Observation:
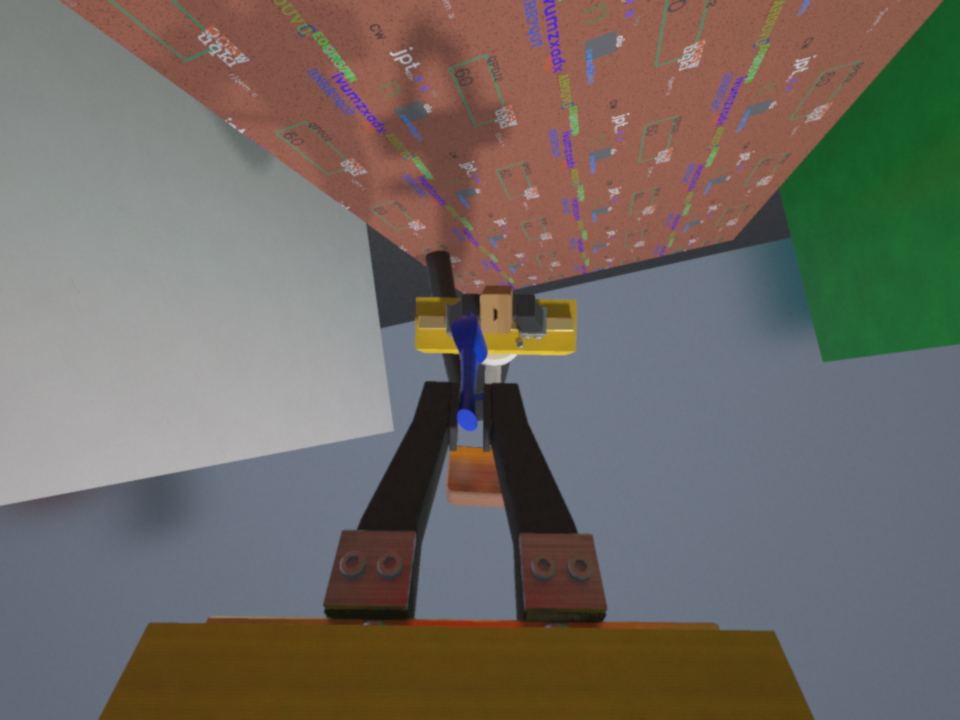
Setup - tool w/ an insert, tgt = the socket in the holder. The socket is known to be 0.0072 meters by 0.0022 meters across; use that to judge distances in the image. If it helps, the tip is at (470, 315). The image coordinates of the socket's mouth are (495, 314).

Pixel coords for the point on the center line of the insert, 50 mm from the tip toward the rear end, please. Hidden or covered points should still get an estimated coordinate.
(468, 399)

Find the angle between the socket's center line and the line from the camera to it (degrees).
16°

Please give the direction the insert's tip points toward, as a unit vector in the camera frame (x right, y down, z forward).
[0.00, -0.65, 0.76]

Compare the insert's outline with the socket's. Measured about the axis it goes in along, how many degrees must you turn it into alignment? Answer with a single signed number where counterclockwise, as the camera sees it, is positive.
-13 degrees

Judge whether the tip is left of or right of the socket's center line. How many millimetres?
Left, 8.1 mm

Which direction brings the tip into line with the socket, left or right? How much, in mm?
Right, 8.1 mm

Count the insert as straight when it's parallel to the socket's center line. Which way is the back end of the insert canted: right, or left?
It's canted right.

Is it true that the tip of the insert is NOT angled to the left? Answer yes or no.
no

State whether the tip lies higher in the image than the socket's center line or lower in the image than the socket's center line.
Higher

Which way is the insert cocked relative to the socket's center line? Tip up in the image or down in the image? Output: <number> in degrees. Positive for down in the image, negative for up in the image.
-20
